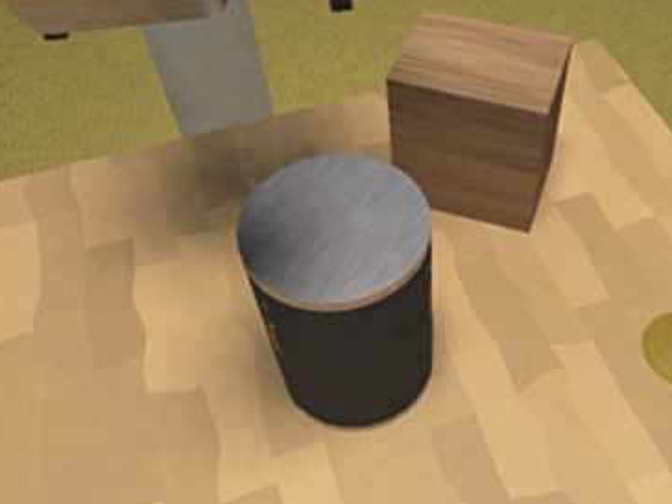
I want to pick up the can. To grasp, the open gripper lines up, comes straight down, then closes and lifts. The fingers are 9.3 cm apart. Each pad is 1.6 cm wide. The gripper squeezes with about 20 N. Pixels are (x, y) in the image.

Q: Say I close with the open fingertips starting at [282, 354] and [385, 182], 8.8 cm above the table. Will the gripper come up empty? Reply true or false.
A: false
